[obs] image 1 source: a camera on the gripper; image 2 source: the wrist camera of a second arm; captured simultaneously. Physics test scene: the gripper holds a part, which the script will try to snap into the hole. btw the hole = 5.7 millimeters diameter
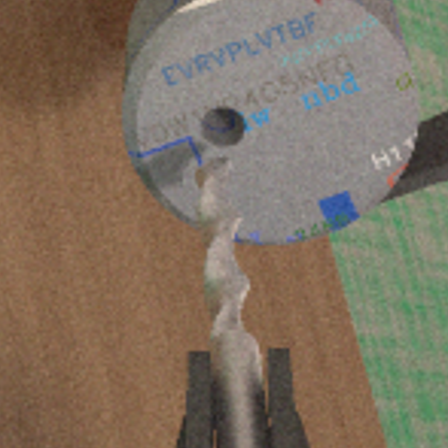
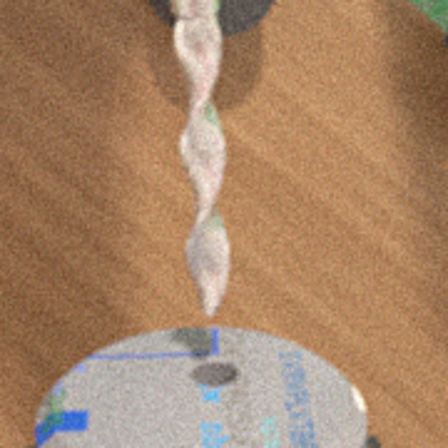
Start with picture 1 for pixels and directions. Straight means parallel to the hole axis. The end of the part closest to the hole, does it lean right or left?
It leans left.

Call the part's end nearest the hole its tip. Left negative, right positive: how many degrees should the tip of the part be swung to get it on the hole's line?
2°

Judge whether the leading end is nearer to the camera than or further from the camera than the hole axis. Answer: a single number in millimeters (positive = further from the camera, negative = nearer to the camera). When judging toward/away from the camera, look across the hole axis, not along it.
0.9

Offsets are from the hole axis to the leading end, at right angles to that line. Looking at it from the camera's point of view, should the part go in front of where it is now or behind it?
front
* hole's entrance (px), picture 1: [222, 127]
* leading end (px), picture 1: [214, 168]
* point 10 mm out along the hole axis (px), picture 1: [224, 167]
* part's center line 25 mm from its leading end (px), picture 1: [226, 283]
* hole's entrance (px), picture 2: [214, 373]
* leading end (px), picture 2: [209, 303]
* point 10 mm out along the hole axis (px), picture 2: [212, 298]
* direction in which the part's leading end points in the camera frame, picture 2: [0.05, 0.95, 0.30]
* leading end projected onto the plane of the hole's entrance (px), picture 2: [211, 366]
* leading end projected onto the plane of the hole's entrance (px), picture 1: [212, 134]

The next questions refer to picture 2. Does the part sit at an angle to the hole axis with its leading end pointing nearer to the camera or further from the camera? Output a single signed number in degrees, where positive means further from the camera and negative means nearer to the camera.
2

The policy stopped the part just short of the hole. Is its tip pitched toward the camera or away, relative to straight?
Its tip is pitched away from the camera.
